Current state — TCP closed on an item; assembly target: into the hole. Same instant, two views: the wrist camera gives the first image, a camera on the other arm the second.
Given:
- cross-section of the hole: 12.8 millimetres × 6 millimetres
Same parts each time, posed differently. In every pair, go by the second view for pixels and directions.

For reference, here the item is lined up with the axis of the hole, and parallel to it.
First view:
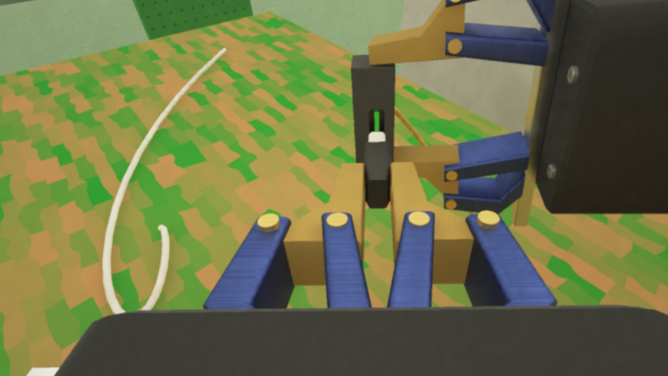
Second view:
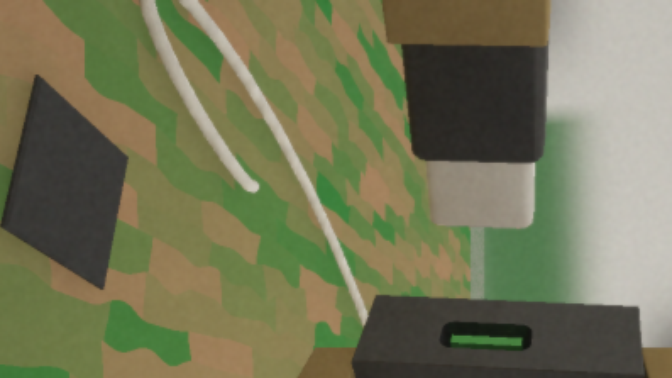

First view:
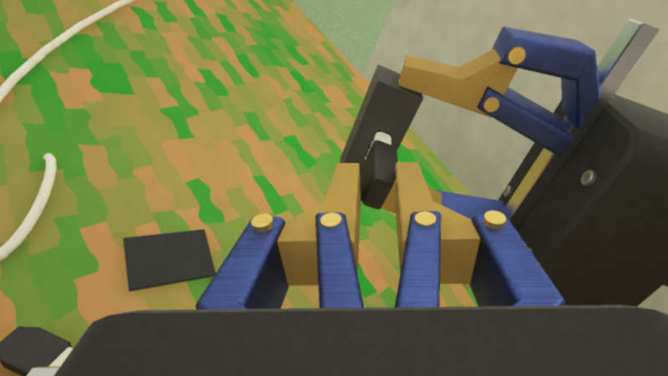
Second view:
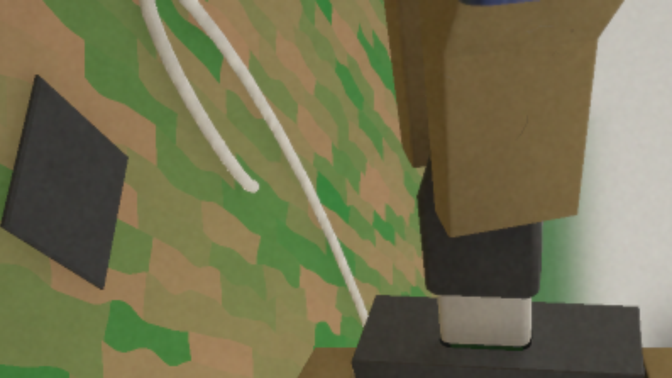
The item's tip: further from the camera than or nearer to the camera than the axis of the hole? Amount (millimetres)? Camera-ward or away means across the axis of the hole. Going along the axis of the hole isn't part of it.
0.0 mm
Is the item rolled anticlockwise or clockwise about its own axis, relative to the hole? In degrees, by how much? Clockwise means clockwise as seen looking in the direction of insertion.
0 degrees
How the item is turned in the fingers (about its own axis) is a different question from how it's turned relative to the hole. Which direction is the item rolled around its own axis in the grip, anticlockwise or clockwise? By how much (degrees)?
23 degrees clockwise
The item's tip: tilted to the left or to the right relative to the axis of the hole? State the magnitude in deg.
0 degrees
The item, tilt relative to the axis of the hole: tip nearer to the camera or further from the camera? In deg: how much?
1 degree nearer
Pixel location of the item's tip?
[486, 333]
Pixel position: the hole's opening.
[486, 335]
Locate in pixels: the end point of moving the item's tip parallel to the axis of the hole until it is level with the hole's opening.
[486, 335]

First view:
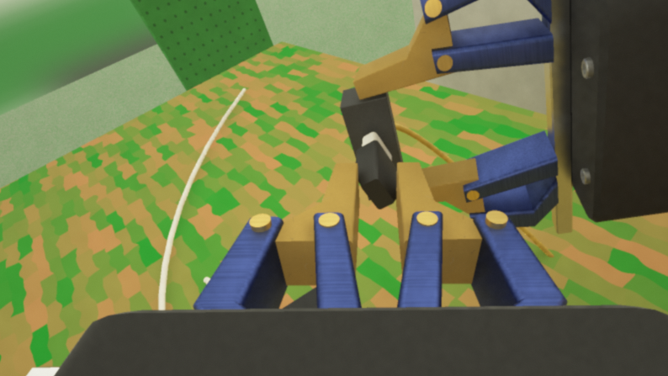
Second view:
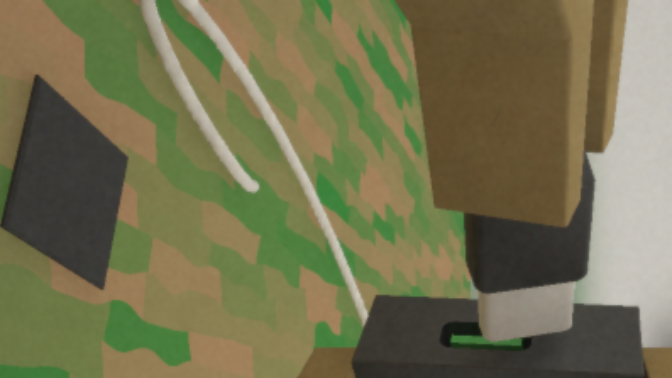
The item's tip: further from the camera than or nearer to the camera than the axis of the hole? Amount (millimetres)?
0.4 mm nearer
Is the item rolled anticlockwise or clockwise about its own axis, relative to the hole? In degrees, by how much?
18 degrees anticlockwise
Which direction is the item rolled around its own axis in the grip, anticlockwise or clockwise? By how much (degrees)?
31 degrees anticlockwise
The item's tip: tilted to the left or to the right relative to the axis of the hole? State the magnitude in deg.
0 degrees
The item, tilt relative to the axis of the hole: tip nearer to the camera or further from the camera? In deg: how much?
0 degrees
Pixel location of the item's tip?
[525, 325]
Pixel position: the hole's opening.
[486, 335]
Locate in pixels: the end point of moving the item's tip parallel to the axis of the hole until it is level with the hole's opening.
[525, 337]

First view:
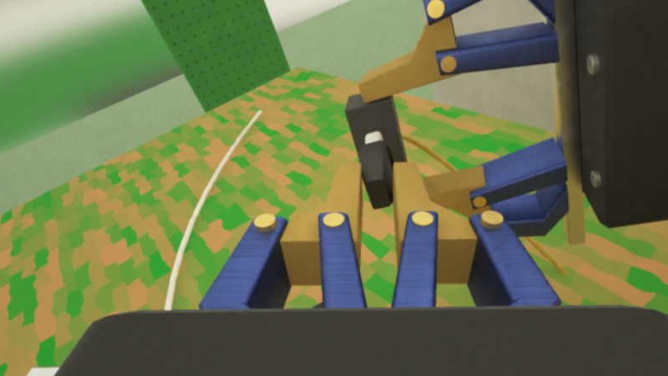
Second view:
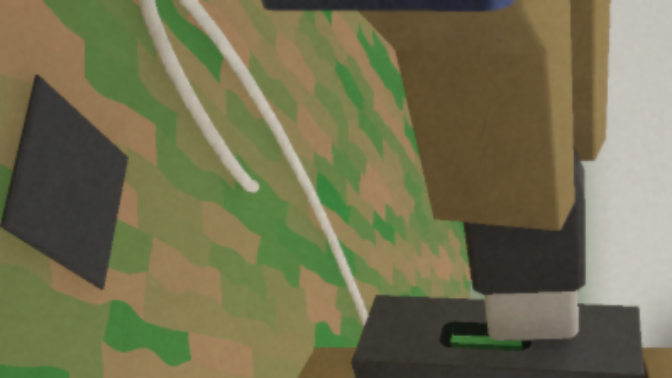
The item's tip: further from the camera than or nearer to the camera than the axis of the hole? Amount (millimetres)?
0.9 mm further
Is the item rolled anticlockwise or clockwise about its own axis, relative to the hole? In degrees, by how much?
1 degree anticlockwise
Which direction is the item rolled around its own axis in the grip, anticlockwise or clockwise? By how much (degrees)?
15 degrees anticlockwise
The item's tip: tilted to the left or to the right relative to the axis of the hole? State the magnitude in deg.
5 degrees right
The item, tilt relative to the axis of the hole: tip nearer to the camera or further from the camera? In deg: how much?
1 degree further
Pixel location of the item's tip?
[533, 328]
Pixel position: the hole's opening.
[486, 335]
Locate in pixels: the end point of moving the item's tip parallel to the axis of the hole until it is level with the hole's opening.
[533, 331]

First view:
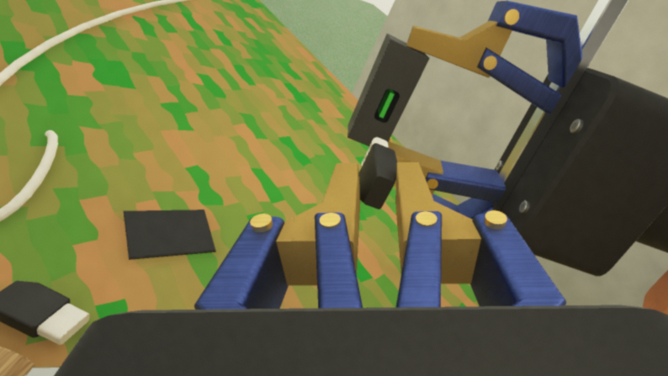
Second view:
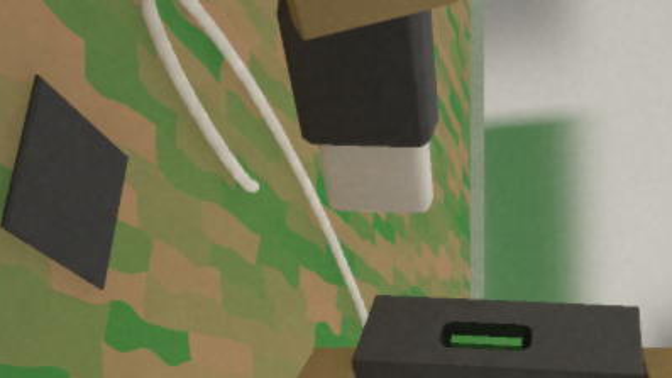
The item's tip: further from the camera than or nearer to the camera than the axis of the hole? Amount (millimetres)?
3.0 mm further
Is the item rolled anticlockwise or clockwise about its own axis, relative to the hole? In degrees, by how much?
0 degrees
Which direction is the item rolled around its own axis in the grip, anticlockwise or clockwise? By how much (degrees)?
26 degrees clockwise
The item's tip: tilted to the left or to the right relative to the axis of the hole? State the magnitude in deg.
0 degrees
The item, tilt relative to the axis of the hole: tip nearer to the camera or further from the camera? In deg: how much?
0 degrees
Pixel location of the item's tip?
[381, 201]
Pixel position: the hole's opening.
[486, 335]
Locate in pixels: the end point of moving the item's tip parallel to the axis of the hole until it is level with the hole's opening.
[399, 329]

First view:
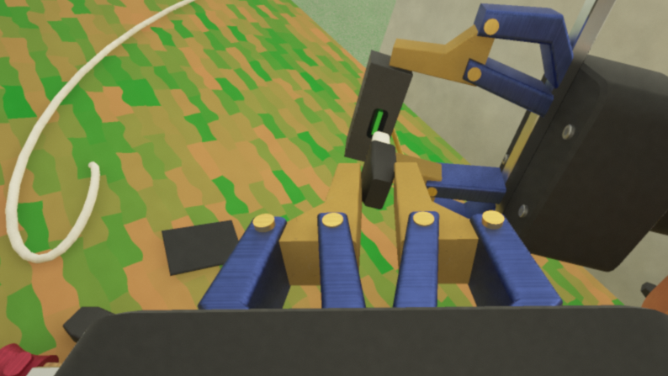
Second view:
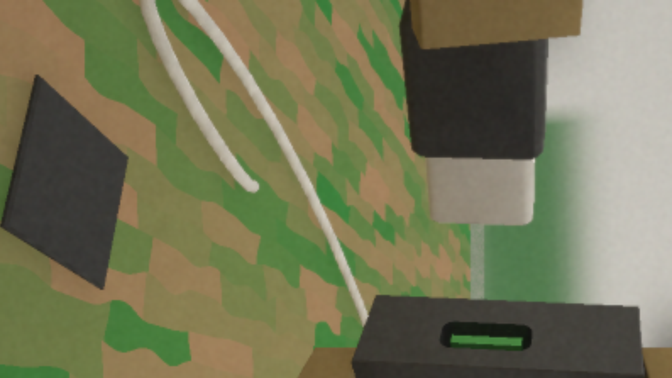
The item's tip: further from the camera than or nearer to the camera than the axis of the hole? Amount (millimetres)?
0.0 mm
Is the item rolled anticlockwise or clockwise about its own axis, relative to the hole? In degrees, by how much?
0 degrees
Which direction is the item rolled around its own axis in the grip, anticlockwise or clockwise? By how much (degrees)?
18 degrees clockwise
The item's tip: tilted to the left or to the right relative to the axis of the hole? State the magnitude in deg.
0 degrees
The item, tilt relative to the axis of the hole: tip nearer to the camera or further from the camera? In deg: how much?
0 degrees
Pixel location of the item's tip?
[482, 213]
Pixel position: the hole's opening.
[486, 335]
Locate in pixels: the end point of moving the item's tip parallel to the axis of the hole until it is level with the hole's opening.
[485, 335]
